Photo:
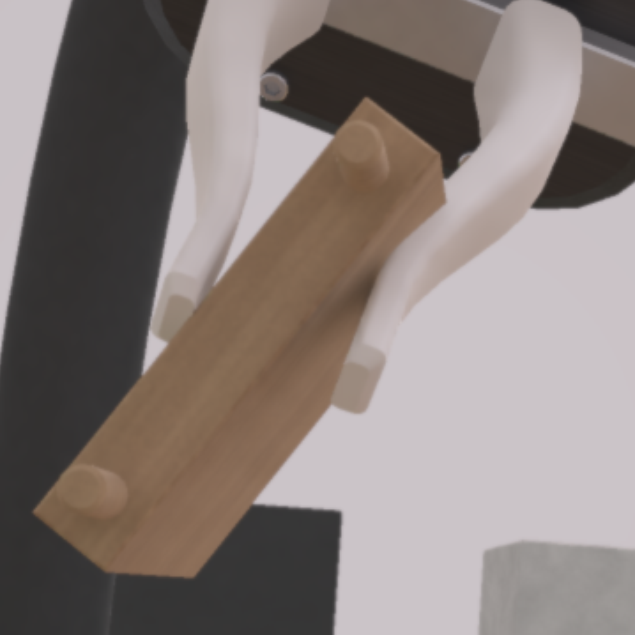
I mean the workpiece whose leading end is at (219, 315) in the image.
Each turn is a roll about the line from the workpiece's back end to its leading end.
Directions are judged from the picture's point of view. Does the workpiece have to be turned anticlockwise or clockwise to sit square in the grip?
anticlockwise
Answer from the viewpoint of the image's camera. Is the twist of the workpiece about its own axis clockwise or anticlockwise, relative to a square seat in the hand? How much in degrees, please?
clockwise, 18 deg
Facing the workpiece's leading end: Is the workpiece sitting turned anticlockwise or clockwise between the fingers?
clockwise
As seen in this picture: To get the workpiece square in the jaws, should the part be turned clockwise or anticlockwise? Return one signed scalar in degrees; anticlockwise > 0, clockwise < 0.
18
